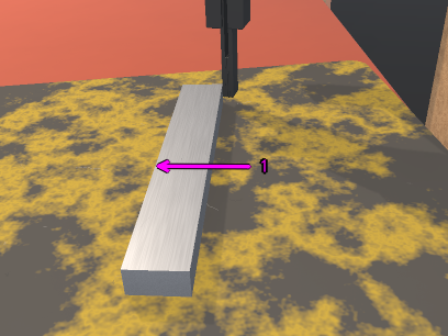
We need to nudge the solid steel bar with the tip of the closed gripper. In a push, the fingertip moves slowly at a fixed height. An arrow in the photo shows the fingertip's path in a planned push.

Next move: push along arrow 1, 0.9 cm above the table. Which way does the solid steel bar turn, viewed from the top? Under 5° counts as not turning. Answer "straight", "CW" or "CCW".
CW
